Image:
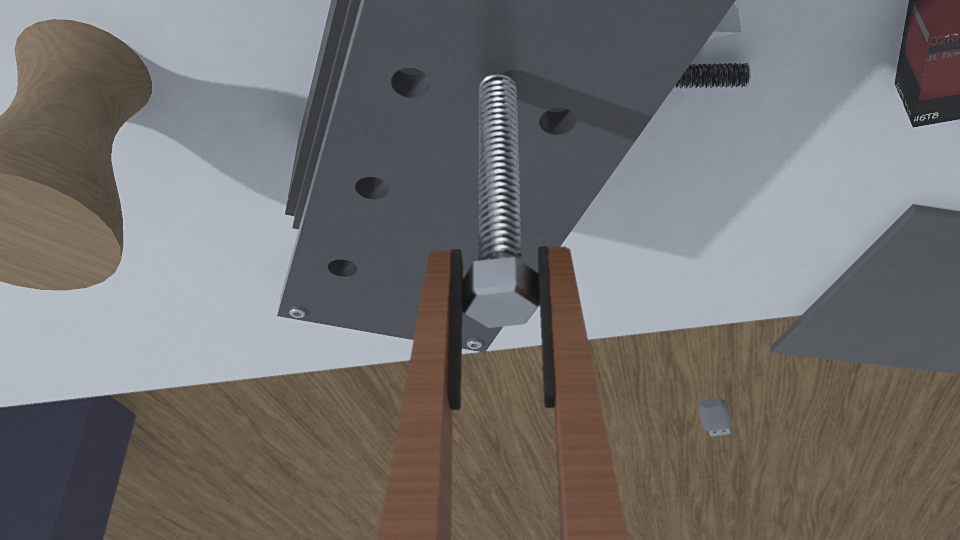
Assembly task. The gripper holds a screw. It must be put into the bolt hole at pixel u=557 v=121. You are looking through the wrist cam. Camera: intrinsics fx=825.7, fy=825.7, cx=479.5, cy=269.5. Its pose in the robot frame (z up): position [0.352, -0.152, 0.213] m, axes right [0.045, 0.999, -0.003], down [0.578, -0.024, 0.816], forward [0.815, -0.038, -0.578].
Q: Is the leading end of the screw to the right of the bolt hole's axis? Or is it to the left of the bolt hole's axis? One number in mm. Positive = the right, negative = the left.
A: -12.7
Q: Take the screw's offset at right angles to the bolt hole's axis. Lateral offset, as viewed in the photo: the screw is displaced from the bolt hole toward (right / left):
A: Left
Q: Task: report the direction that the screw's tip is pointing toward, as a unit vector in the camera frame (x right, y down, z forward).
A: [0.00, -0.82, 0.57]
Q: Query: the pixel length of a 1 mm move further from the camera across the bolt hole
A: 3.2
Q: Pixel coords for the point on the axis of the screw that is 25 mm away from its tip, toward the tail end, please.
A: (498, 176)
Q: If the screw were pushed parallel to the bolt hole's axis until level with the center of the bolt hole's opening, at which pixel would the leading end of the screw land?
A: (497, 77)
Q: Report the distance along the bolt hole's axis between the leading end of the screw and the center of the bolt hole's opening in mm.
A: 2.9 mm
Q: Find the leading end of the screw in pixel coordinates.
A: (497, 86)
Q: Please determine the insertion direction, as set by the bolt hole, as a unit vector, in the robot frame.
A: [0.00, 0.00, -1.00]
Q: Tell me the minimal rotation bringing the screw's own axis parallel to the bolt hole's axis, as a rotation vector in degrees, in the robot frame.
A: [0, 0, 0]
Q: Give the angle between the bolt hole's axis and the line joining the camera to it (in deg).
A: 45°
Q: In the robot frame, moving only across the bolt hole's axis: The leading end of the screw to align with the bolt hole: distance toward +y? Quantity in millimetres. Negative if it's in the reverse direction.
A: 13.2
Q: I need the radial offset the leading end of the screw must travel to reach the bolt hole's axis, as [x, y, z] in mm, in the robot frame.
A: [13.5, 13.2, 0.0]
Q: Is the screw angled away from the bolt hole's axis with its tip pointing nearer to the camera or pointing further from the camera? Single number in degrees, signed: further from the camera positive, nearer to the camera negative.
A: 0
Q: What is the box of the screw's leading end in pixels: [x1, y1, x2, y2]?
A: [479, 72, 515, 100]
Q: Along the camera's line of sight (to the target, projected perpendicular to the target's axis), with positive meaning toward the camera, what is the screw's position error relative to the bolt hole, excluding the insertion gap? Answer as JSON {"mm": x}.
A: {"mm": 14.0}
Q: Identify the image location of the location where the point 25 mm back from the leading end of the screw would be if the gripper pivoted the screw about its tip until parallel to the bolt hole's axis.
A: (499, 175)
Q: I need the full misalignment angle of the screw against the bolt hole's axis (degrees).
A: 0°
